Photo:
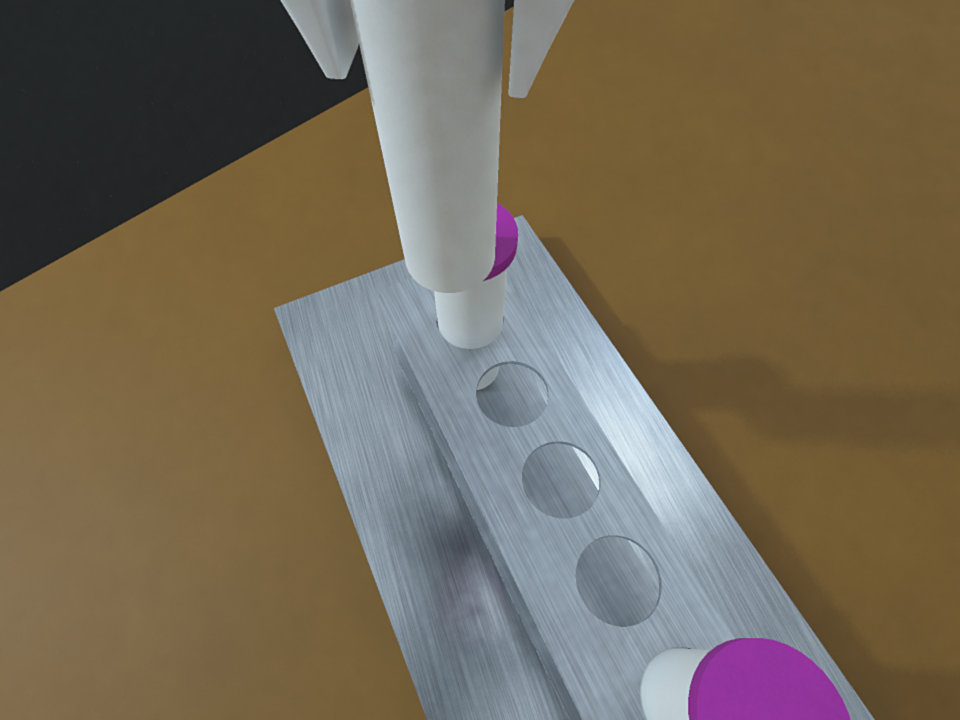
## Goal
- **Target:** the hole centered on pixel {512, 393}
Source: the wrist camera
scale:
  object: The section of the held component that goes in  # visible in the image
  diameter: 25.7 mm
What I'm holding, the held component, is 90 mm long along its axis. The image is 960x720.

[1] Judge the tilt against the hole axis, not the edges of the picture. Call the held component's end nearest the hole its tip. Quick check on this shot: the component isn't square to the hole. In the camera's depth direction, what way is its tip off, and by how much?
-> Away from the camera, 2°
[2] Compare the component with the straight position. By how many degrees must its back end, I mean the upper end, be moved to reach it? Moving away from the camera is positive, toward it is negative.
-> +2°
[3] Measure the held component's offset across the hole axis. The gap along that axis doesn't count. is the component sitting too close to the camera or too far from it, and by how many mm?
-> too far from the camera, 16.8 mm
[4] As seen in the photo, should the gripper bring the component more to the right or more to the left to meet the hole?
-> It should bring it more to the right.
